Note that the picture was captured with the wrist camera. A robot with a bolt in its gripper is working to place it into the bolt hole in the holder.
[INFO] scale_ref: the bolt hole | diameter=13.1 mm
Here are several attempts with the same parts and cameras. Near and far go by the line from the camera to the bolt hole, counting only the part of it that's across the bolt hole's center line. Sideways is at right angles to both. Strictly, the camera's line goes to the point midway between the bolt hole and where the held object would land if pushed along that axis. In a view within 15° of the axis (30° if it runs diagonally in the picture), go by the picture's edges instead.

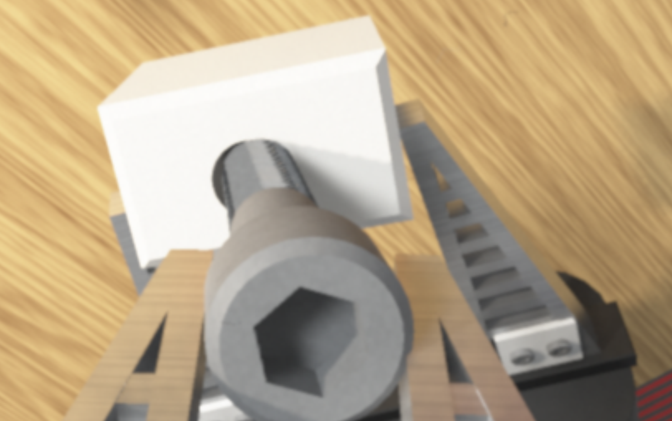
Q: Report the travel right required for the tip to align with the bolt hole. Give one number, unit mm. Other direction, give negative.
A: -0.9

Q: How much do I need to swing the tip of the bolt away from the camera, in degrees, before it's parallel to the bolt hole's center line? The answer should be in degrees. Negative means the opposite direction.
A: -5.0

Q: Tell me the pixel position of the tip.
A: (259, 174)

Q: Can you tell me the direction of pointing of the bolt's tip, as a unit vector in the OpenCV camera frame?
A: [-0.06, -0.28, 0.96]

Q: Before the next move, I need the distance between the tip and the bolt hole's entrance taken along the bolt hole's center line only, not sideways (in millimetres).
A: 1.2

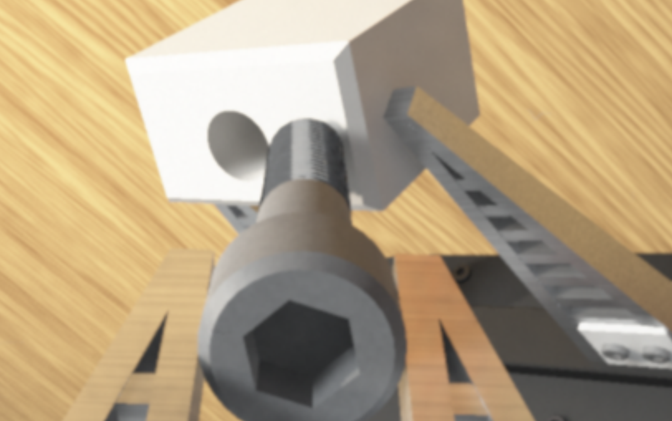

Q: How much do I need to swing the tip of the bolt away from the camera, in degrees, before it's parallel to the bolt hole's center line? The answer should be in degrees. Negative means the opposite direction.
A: -30.8

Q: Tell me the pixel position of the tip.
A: (305, 153)

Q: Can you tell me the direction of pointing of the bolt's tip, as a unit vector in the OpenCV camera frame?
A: [0.06, -0.34, 0.94]

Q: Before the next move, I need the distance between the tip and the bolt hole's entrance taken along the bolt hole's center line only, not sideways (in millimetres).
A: 3.1

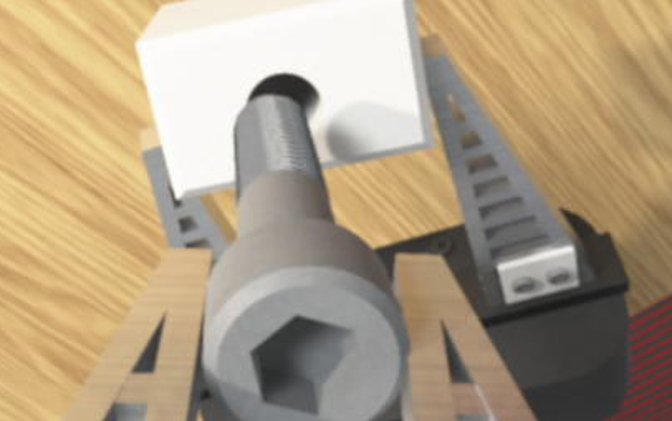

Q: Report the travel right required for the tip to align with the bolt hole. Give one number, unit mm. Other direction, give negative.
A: 2.3

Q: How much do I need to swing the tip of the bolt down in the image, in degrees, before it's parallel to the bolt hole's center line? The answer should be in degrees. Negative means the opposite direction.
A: 2.2

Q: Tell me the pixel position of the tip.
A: (270, 130)

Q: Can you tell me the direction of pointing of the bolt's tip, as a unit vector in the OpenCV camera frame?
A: [-0.03, -0.41, 0.91]

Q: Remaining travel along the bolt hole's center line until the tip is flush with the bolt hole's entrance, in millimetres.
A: Can't tell exactly from nearly end-on: about 9 to 25 mm. A look from the side would help.

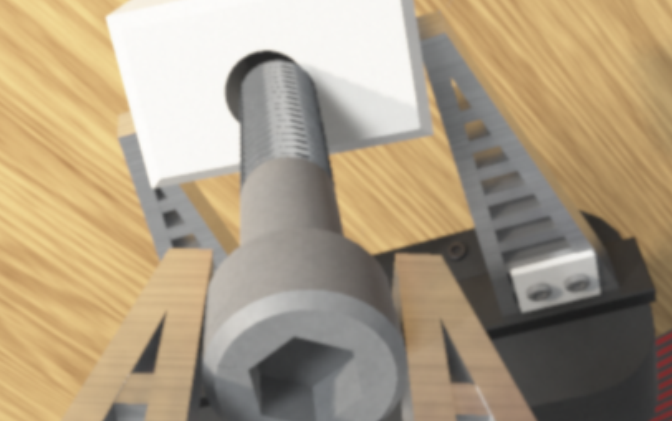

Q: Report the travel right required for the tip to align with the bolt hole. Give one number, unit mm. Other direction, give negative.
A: -1.7

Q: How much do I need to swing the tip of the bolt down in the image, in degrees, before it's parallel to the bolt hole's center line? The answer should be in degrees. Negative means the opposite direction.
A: 9.3

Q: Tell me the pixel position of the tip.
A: (277, 96)

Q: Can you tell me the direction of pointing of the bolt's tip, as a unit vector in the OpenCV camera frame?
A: [-0.01, -0.51, 0.86]

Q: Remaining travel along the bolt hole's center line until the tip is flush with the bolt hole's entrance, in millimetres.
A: Can't tell exactly from nearly end-on: about 0 to 13 mm. A look from the side would help.

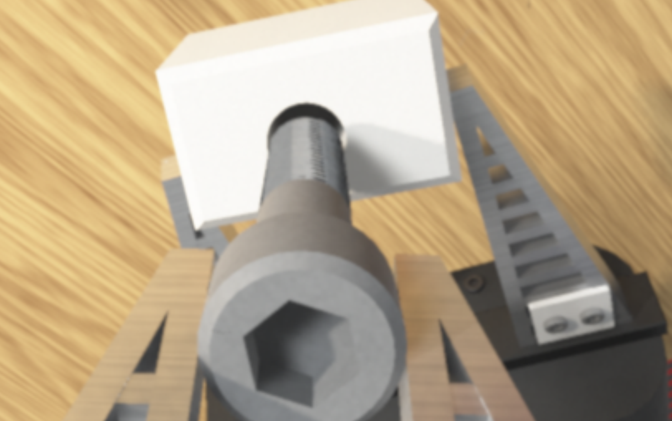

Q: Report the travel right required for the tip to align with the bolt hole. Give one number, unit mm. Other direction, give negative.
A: 0.0

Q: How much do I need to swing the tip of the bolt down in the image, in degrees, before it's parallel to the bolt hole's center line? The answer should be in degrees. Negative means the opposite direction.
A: 0.0

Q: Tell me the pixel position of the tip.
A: (305, 153)

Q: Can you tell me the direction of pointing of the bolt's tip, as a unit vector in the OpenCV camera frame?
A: [0.06, -0.34, 0.94]

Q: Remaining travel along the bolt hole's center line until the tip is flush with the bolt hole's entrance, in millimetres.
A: Can't tell exactly from nearly end-on: about 4 to 20 mm. A look from the side would help.

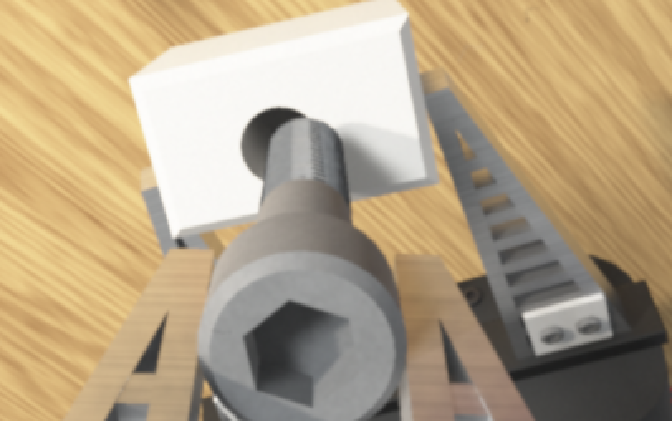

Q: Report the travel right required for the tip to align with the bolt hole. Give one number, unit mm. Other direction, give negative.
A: -4.3

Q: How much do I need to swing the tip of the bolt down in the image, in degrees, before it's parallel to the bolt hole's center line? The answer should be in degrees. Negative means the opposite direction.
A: 1.9

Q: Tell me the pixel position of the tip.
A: (305, 153)

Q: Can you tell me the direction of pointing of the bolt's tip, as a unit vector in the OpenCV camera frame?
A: [0.06, -0.34, 0.94]

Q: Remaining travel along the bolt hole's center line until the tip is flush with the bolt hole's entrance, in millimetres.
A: Can't tell exactly from nearly end-on: about 2 to 18 mm. A look from the side would help.

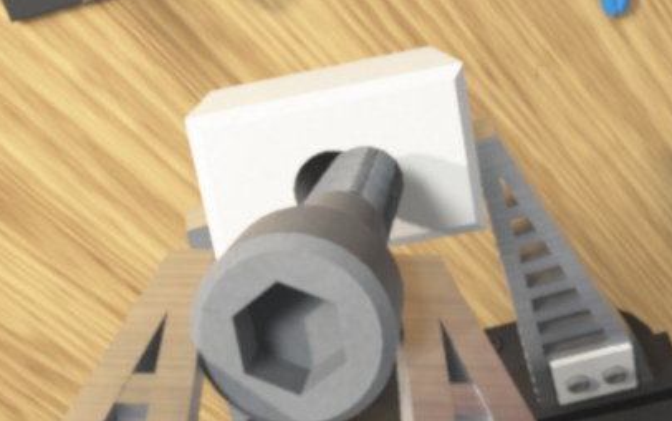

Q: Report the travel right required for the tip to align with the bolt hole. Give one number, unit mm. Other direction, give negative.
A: -4.8

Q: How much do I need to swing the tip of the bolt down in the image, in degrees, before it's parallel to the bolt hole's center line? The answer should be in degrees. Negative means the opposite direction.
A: 0.3

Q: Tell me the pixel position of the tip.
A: (365, 182)

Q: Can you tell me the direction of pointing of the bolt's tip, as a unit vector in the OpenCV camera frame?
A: [0.22, -0.26, 0.94]

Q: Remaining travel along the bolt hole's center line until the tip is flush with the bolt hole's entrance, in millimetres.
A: Can't tell exactly from nearly end-on: about 4 to 20 mm. A look from the side would help.

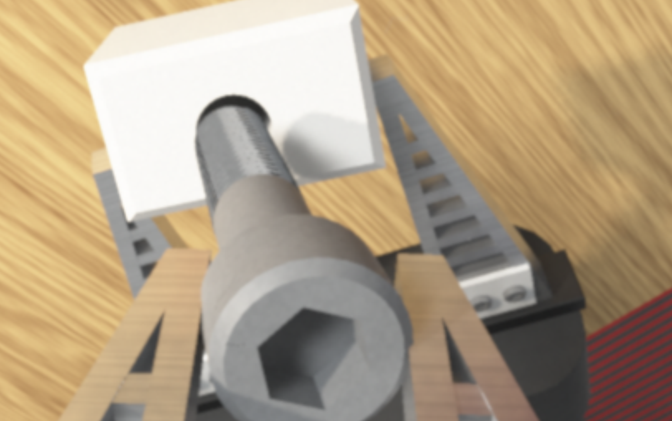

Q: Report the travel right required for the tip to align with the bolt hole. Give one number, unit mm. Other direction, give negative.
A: 0.4

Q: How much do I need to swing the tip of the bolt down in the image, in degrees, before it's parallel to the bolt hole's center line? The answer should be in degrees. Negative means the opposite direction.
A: 1.3

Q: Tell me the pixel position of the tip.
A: (231, 142)

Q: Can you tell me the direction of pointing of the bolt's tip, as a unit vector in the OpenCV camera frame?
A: [-0.13, -0.38, 0.92]

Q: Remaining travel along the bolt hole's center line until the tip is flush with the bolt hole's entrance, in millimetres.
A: Can't tell exactly from nearly end-on: about 7 to 24 mm. A look from the side would help.
